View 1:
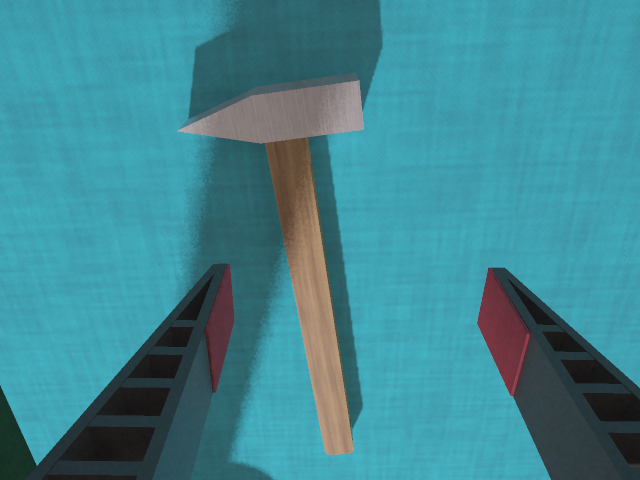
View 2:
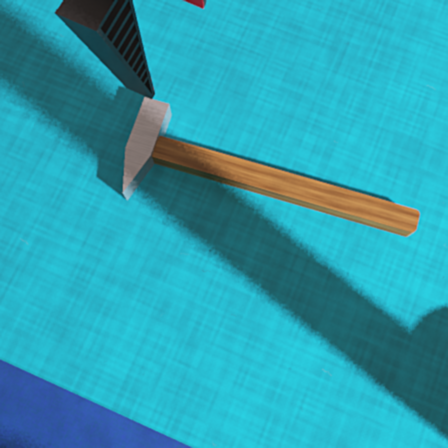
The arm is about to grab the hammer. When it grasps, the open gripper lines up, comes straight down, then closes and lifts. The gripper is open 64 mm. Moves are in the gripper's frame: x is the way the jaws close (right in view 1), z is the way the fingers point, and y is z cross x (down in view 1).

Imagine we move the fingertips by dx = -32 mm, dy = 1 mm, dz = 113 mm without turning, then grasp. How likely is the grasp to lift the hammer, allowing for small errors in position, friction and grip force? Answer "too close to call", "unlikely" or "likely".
too close to call
